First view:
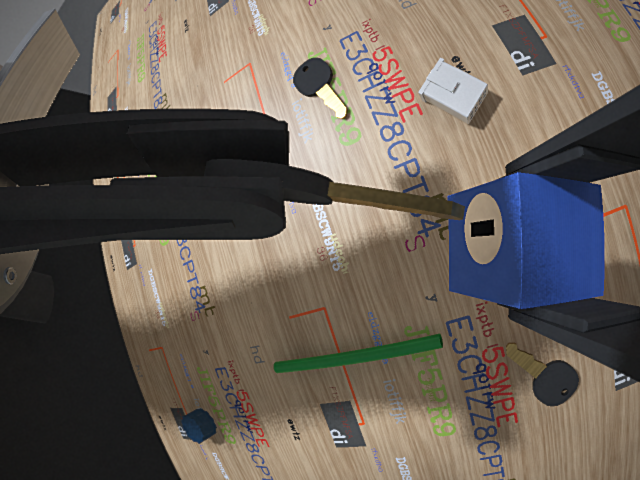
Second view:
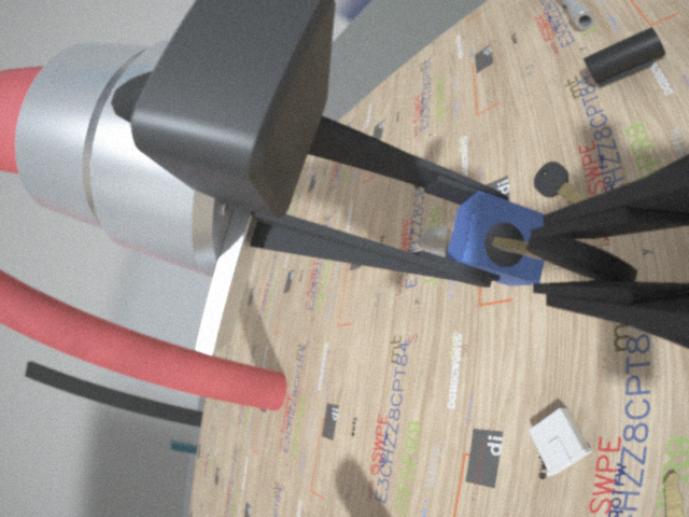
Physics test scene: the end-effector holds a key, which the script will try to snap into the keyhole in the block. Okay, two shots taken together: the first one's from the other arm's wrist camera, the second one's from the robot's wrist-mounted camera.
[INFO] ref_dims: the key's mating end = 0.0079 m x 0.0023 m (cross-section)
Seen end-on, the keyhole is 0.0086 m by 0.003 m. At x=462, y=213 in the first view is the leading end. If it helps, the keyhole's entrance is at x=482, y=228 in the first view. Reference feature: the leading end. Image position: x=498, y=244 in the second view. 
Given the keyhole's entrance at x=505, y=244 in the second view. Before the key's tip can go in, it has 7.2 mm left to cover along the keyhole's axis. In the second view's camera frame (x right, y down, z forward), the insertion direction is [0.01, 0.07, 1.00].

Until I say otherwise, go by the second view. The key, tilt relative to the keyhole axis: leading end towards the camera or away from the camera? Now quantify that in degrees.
Towards, 5°
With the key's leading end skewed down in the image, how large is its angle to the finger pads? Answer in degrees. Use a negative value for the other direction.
-10
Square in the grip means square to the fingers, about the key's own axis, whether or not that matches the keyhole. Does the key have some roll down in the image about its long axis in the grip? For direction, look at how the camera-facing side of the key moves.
No
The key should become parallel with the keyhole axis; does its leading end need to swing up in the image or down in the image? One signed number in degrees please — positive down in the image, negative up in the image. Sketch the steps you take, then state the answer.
Leading end at x=498, y=244
30 mm back along its center line: x=569, y=258
If it were straight, that would be at x=551, y=225
The difference has a component of 37.3 px down in the image
At about 4.84 px/mm, that's 37.3 / 4.84 = 7.7 mm
Its rear end leans asin(7.7 / 30) = 15° that way, so its leading end points up in the image
So: 15
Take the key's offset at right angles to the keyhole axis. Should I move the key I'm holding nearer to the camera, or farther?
I should move it farther.
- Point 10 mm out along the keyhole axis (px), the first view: x=437, y=228
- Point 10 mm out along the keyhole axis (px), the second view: x=518, y=240
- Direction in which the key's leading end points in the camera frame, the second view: [-0.15, -0.15, 0.98]
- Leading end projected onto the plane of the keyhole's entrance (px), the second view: x=490, y=247
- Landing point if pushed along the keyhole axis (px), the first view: x=495, y=214
